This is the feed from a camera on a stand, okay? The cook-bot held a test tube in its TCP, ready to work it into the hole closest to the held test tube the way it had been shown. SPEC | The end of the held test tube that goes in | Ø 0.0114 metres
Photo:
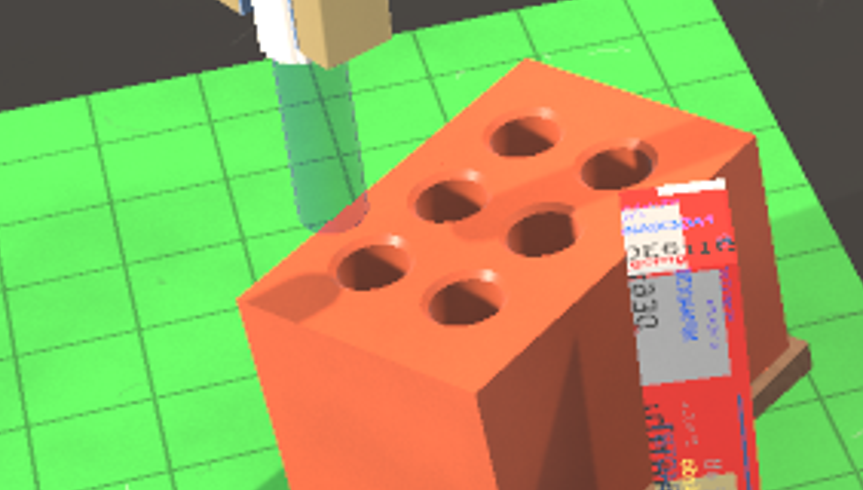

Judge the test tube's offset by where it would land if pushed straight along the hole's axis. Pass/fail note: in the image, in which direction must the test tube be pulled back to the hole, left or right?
Right

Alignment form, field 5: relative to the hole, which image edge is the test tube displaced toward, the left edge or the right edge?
Left edge

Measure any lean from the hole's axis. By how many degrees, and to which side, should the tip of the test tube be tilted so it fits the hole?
4° to the right

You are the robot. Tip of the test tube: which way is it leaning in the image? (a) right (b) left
b

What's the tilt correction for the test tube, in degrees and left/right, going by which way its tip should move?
4° right

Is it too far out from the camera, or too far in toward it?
Too far in toward the camera, 1.3 mm.
